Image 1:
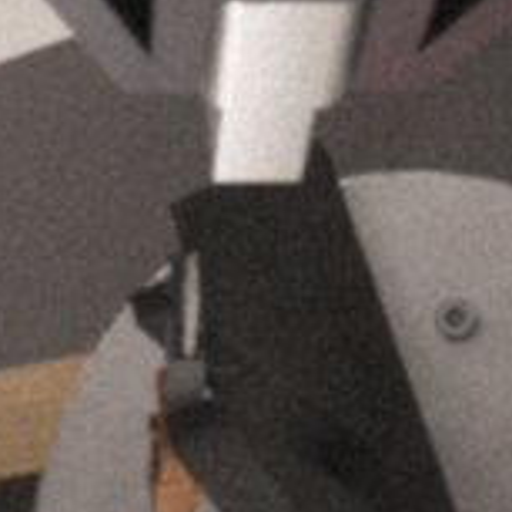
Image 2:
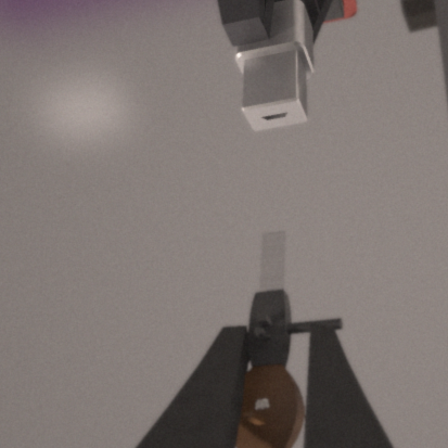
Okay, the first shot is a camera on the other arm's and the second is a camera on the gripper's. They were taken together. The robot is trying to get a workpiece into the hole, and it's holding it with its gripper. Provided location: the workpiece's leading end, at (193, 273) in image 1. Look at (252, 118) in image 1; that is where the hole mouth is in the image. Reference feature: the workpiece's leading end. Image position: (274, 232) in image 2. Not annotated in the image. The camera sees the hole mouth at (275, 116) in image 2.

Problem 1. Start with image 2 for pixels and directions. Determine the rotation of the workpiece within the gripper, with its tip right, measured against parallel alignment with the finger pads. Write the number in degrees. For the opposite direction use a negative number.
0

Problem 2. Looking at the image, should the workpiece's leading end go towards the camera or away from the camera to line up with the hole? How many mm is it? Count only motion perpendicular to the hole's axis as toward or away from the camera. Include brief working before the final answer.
Image 2: tip at (274, 232), hole at (275, 116)
Image 1: tip at (193, 273), hole at (252, 118)
Let g be the gap along the axis, d the offset away from image 2's camera, and s the offset to the right in image 2
s ≈ 0.0 mm
In image 2 it looks 18.3 mm out along the axis: 0.74 g + 0.67 d = 18.3
In image 1 it looks -2.8 mm across the axis (right is positive): -0.86 d - 0.5 s = -2.8
Solving: g = 21.8 mm, d = 3.3 mm
Answer: towards, 3.3 mm

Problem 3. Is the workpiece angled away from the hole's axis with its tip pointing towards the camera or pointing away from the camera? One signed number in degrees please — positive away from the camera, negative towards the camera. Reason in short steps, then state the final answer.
If it were straight, the workpiece would be seen about 60° from end-on
It's seen about 60° from end-on
Its tail end leans 60 - 60 = 0°
Answer: 0

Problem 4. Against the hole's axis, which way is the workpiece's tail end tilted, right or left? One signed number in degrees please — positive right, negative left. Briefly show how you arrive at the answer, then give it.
Tip at (274, 232)
30 mm back along its center line: (265, 421)
If it were straight, that would be at (273, 420)
The difference has a component of 7.7 px left
At about 7.39 px/mm, that's 7.7 / 7.39 = 1.0 mm
Its tail end leans asin(1.0 / 30) = 2° that way, so its tip points right
Answer: -2
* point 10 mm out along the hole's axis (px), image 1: (242, 188)
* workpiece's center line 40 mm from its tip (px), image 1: (173, 473)
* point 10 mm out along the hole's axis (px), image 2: (275, 162)
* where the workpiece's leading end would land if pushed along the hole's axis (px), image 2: (275, 128)
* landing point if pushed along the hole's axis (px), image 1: (209, 132)

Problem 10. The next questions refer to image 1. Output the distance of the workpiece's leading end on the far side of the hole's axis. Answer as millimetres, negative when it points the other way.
-1.6

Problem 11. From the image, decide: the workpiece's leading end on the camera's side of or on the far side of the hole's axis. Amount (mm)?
camera's side, 1.6 mm
